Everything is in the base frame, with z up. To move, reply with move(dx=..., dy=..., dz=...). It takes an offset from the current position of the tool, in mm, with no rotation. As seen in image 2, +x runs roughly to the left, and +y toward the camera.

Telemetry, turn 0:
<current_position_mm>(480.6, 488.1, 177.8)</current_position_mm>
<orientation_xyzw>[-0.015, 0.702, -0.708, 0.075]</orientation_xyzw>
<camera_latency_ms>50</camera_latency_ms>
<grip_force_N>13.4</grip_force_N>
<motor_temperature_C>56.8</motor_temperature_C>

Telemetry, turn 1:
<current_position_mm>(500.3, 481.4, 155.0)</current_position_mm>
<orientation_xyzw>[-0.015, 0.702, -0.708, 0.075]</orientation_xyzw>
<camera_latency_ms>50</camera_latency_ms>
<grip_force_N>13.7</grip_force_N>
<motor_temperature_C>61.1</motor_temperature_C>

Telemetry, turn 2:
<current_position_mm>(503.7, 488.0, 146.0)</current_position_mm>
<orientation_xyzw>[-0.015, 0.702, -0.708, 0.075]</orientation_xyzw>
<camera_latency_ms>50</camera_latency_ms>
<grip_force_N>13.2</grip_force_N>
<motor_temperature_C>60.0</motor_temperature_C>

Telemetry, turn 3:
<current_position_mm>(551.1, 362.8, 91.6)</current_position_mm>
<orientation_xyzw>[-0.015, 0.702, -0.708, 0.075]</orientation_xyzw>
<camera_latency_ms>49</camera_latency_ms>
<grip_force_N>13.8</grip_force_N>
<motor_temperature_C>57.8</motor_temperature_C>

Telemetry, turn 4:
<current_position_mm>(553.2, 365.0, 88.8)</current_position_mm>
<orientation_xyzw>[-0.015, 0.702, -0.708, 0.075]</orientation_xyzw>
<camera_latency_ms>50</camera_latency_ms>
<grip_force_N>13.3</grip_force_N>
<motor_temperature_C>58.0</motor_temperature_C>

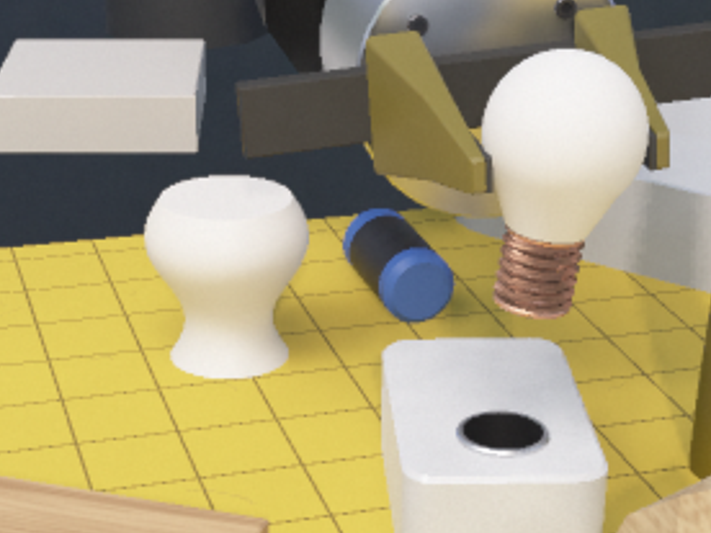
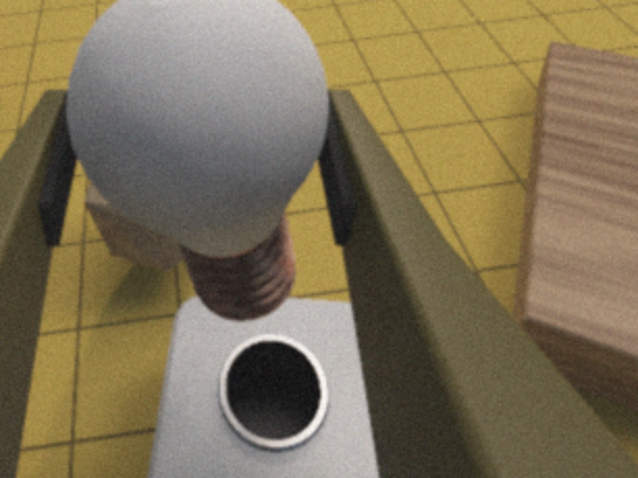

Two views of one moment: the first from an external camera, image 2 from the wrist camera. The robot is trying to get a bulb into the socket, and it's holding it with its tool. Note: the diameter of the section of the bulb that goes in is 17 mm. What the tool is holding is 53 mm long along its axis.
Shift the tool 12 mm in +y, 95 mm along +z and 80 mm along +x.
move(dx=80.0, dy=12.0, dz=95.0)
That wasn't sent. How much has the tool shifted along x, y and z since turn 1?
(52.9, -116.4, -66.2)
